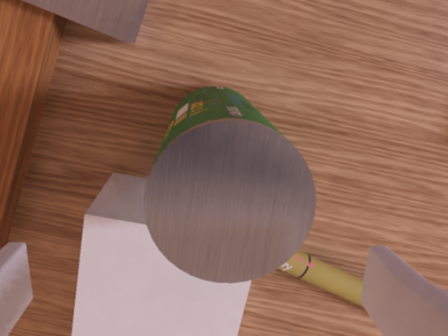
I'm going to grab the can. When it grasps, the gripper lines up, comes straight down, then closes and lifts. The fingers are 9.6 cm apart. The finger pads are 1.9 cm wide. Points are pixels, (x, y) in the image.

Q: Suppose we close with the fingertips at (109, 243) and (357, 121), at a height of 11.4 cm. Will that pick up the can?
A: Yes
